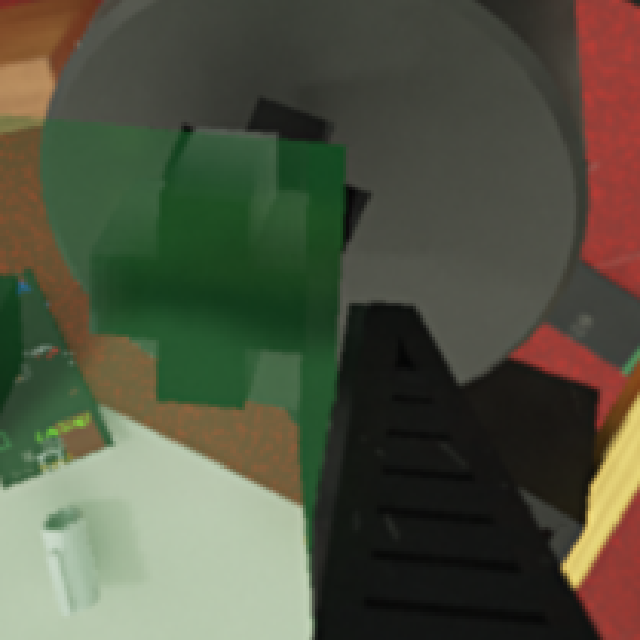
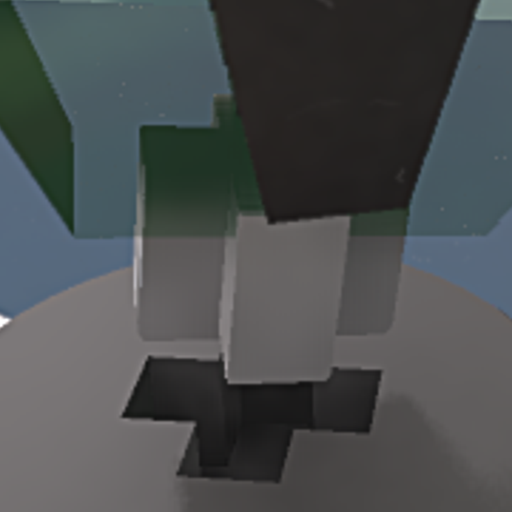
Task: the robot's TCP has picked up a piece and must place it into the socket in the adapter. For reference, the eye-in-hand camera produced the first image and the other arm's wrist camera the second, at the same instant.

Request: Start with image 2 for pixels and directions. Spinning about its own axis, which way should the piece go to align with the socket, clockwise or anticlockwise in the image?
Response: It should go clockwise.
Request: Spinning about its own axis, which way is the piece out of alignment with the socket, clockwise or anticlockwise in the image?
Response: It's out anticlockwise.
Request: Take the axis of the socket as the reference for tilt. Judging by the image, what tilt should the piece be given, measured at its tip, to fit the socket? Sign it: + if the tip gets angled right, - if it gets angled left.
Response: 8°
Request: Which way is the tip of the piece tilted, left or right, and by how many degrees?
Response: Left, 8 degrees
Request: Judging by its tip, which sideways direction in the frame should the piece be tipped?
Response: Right
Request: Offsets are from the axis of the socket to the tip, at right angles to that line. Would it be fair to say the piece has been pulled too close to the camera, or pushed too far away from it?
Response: pushed
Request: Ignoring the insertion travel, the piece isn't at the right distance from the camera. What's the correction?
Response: Bring it closer to the camera.
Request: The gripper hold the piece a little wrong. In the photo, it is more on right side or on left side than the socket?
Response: Right side
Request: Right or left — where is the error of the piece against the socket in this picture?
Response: Right
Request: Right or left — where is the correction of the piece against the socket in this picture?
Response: Left
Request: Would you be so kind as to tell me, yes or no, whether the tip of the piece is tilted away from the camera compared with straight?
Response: No
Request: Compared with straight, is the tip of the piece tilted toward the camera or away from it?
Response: The tip is tilted 2° toward the camera.
